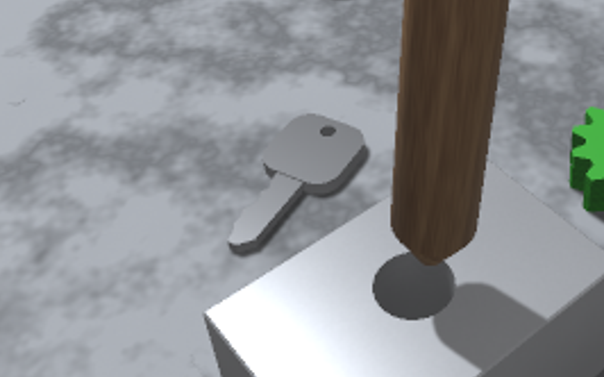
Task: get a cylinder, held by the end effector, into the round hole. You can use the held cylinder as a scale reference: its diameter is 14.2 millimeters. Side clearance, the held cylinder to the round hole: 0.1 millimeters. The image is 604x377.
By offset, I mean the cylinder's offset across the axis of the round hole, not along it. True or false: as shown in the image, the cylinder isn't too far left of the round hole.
True
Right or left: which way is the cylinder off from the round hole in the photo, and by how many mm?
Right, 3.0 mm
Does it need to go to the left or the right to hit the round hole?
left
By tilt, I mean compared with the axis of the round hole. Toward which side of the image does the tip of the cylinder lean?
Left
